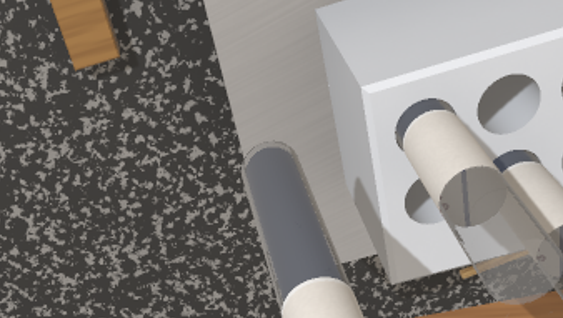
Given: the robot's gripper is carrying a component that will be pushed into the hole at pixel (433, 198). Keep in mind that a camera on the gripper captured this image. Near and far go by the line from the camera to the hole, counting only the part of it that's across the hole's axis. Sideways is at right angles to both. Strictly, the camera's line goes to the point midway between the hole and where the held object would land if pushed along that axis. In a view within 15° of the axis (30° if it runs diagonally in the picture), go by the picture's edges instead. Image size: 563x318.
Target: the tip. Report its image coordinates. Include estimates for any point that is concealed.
(269, 166)
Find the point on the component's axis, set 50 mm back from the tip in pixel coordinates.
(317, 305)
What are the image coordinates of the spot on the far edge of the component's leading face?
(279, 186)
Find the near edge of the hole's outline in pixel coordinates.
(424, 175)
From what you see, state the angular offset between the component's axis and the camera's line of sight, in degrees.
29 degrees
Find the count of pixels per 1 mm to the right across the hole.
4.8
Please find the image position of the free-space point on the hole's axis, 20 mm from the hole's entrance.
(461, 245)
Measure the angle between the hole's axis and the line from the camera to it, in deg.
33 degrees
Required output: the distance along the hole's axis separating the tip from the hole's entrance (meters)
0.0024 m
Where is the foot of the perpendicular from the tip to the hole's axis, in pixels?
(436, 203)
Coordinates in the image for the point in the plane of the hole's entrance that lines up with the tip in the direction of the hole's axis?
(267, 160)
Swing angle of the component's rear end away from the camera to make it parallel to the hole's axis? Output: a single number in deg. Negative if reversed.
-2
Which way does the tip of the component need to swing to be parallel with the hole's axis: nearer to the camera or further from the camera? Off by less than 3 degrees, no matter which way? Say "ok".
ok
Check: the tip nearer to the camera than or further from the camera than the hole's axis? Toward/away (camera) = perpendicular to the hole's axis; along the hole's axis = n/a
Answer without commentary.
Nearer
